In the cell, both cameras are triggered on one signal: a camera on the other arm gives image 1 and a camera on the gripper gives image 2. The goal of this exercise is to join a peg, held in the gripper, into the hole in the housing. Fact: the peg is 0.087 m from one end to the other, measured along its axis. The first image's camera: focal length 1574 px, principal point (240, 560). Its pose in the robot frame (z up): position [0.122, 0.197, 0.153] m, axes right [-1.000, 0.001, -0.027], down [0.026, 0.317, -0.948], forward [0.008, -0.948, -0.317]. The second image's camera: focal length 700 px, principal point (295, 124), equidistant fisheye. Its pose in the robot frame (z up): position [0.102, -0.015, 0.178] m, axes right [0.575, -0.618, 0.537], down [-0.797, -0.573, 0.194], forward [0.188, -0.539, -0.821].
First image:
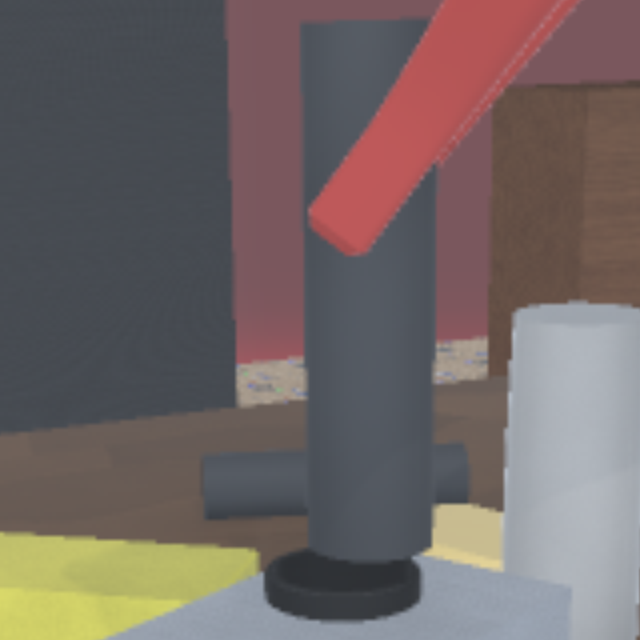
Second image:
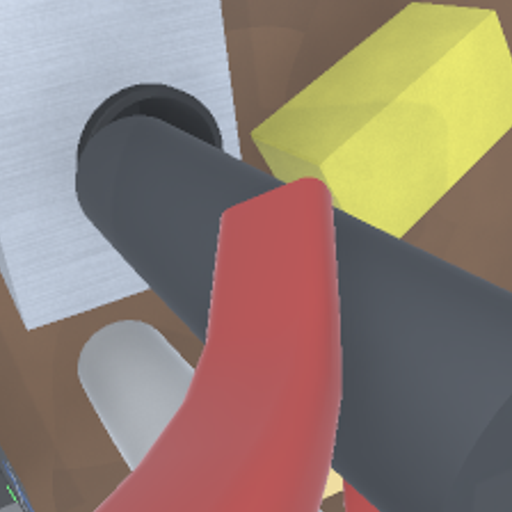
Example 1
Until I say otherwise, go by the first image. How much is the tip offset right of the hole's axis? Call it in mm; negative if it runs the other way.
+4.8

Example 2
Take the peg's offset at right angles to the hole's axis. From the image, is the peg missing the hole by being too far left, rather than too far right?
No

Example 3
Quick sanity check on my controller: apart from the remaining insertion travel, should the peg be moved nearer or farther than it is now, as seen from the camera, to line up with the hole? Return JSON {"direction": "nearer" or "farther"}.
{"direction": "farther"}

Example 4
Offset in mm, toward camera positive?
4.2 mm

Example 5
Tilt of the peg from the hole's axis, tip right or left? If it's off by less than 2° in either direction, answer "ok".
ok
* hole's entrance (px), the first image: (342, 568)
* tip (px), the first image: (369, 542)
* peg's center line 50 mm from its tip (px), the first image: (369, 255)
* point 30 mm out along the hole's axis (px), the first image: (341, 405)
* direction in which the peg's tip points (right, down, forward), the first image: [0.03, 0.95, 0.32]
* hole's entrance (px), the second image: (156, 162)
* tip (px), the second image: (135, 177)
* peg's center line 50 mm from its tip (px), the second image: (288, 292)
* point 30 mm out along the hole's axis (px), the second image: (231, 211)
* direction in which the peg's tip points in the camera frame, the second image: [-0.54, -0.19, 0.82]
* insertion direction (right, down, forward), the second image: [-0.54, -0.19, 0.82]
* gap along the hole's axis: 6.3 mm
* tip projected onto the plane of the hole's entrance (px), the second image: (124, 168)
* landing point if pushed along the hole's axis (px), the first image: (369, 575)

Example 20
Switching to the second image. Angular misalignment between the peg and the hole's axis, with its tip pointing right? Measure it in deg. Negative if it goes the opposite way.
0.0

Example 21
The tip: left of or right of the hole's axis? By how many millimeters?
left, 6.4 mm

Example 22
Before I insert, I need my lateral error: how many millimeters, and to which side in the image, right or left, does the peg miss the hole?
6.4 mm, left
